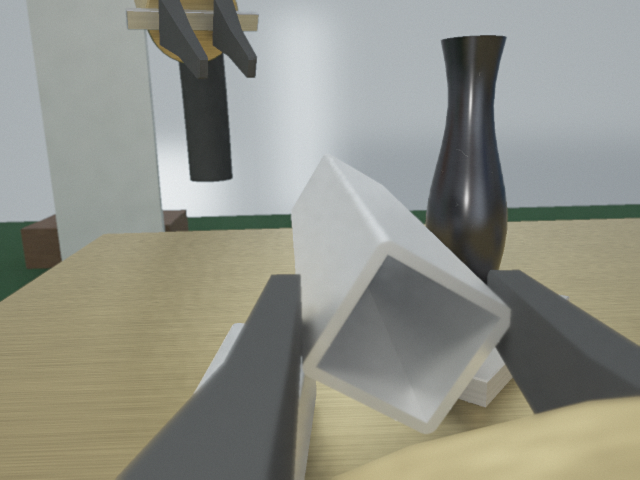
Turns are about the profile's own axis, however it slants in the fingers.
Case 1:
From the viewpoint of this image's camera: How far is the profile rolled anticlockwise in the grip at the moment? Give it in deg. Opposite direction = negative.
-31.8

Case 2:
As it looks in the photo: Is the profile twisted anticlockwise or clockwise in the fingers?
clockwise

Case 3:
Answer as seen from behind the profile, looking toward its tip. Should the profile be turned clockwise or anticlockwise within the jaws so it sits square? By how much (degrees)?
31.8° anticlockwise

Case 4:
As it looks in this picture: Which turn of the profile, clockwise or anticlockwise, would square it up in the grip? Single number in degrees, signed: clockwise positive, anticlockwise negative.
-31.8
